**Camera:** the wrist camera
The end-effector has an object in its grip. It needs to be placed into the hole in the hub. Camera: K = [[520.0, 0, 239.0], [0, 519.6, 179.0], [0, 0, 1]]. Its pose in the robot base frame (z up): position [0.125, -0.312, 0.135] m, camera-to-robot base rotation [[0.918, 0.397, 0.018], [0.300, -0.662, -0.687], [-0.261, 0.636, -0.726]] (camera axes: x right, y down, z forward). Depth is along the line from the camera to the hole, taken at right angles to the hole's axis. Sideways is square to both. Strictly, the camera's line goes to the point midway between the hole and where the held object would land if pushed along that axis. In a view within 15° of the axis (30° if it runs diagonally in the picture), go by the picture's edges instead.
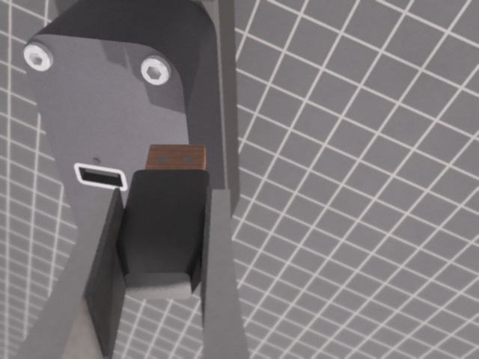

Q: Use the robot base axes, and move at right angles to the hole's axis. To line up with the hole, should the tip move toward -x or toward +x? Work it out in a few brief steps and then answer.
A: Move to the right ≈ -12.2 mm, along [0.97, -0.23, 0.00]
Move away from the viewer ≈ 32.6 mm, along [-0.23, -0.97, 0.00]
x: -12.2 × 0.97 + 32.6 × -0.23 = -19.3 mm
Answer: -x
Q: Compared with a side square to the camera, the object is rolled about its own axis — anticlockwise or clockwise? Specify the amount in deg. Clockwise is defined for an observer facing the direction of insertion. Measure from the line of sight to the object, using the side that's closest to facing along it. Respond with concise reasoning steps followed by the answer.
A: Across its tip, its midline runs from [151, 152] to [205, 151]
Square to the camera, that would run from [150, 147] to [205, 156]
So it's rolled about 11° anticlockwise
Answer: Anticlockwise, 11 degrees
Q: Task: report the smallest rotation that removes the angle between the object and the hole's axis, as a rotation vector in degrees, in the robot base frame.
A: [7, -14, 0]
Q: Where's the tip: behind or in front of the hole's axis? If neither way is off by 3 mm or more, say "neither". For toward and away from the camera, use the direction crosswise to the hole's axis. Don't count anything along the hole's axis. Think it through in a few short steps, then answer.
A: Tip at [178, 152], hole at [100, 176]
Gap along the axis ≈ 9.4 mm
Pushed straight in, it lands at [192, 128]
Its miss has a component of 90.0 px toward the viewer
Scale that way ≈ 2.76 px/mm
Offset = 90.0 / 2.76 = 32.6 mm
Answer: In front
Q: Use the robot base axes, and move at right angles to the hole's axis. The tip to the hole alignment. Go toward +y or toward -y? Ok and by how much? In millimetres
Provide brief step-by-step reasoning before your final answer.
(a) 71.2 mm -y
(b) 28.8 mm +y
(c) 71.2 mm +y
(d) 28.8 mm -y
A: Move to the right ≈ -12.2 mm, along [0.97, -0.23, 0.00]
Move away from the viewer ≈ 32.6 mm, along [-0.23, -0.97, 0.00]
y: -12.2 × -0.23 + 32.6 × -0.97 = -28.8 mm
Answer: d
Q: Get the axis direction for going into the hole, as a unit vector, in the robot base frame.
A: [0.00, 0.00, -1.00]
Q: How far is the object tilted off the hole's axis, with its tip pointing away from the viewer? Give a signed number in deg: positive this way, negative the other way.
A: 10
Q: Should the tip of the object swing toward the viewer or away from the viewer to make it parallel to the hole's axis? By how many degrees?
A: Toward, 10 degrees
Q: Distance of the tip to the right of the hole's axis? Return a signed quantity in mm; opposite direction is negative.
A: 12.2
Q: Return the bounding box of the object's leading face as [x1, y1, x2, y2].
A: [149, 143, 205, 160]
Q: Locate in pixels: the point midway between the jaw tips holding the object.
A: [168, 222]
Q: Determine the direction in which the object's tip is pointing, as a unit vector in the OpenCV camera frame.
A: [-0.01, -0.63, 0.78]
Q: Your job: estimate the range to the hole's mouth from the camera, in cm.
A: 14.6 cm
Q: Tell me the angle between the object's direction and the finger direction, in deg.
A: 0 degrees
